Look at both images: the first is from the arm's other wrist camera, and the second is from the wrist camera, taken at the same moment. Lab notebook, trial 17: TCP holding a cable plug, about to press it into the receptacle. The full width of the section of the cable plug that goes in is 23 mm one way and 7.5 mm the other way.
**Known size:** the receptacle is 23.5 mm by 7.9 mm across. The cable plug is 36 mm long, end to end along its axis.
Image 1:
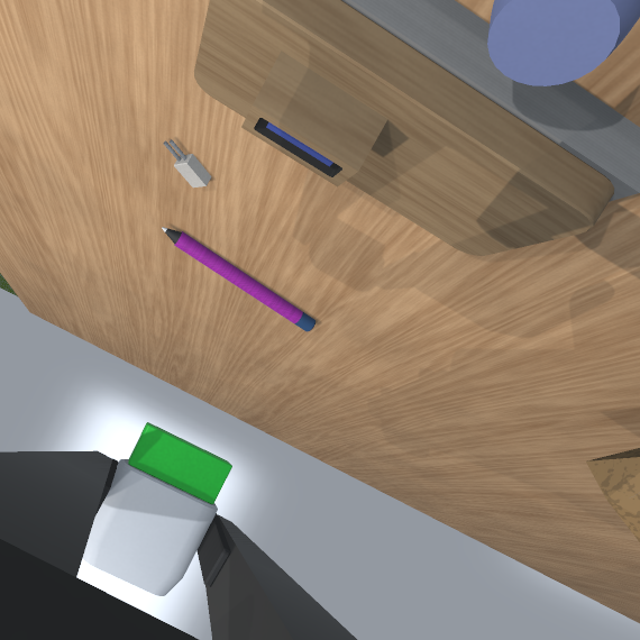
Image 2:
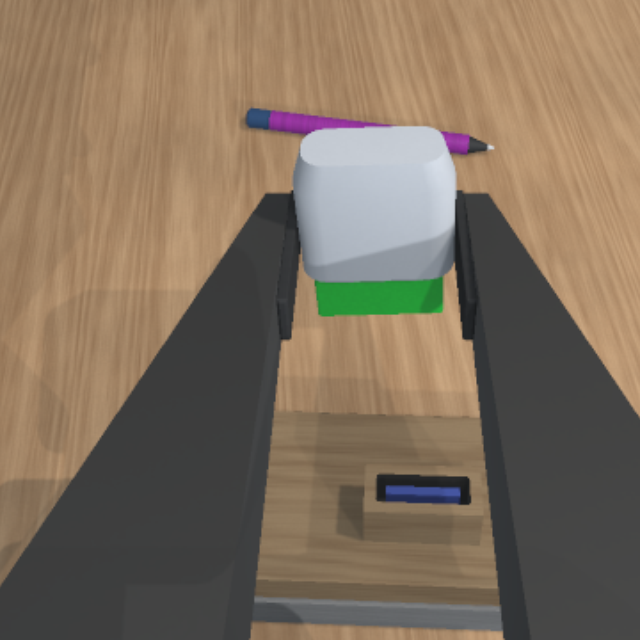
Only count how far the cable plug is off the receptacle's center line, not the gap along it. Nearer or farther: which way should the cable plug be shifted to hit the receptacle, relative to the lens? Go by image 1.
Farther
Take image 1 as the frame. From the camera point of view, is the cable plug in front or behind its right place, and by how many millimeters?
In front, 9.6 mm
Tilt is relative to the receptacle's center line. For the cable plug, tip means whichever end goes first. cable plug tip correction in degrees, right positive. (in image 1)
2.5
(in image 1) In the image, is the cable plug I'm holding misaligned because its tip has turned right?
No
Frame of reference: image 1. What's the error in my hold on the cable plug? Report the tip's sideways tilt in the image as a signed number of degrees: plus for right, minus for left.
-2.5°
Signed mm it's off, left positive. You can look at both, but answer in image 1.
-11.8 mm
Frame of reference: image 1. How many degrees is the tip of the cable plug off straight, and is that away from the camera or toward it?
2.8°, away from the camera
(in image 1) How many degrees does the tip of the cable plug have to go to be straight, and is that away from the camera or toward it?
2.8°, toward the camera
